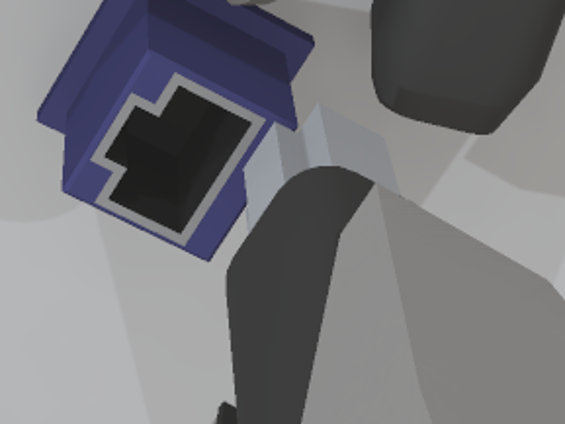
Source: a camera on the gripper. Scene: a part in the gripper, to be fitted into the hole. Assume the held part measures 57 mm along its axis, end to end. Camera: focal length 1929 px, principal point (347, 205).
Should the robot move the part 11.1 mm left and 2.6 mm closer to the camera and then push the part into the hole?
Yes. It's already straight, so go ahead.

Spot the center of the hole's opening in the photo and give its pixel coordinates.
(179, 161)

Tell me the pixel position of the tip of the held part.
(314, 173)

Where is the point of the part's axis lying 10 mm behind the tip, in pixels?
(325, 228)

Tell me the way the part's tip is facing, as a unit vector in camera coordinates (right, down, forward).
[-0.10, -0.46, 0.88]

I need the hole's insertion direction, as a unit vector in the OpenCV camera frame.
[-0.10, -0.46, 0.88]

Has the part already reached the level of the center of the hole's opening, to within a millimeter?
yes

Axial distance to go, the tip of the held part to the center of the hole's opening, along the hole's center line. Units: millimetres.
0.1 mm

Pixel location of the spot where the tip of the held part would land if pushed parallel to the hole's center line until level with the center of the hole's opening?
(314, 172)

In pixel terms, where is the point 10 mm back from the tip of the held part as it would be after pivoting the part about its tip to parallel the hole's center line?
(325, 228)
